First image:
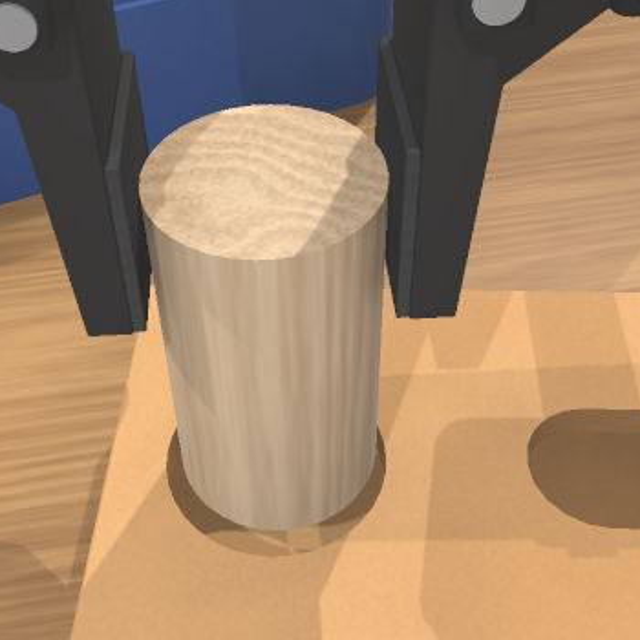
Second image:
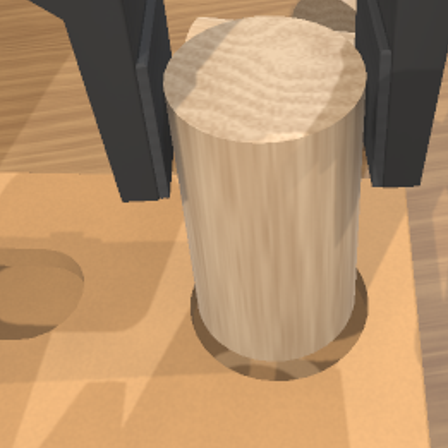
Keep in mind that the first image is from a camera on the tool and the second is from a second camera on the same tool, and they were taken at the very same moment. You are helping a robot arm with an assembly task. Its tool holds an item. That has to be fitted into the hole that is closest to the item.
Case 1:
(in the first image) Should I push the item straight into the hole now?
Yes. It's lined up and straight, so push it straight in.
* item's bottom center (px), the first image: (278, 443)
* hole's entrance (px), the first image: (275, 456)
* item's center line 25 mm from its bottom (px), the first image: (272, 329)
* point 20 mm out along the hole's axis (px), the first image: (270, 369)
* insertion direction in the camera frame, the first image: [0.04, 0.77, 0.64]
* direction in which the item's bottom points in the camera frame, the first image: [0.04, 0.77, 0.64]
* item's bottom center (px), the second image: (275, 290)
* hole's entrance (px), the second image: (278, 299)
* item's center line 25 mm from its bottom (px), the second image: (271, 198)
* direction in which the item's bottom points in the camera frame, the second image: [0.04, 0.77, 0.64]
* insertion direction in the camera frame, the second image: [0.04, 0.77, 0.64]
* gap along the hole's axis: 3 mm
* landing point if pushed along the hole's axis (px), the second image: (276, 300)
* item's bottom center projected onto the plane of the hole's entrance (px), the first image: (279, 455)
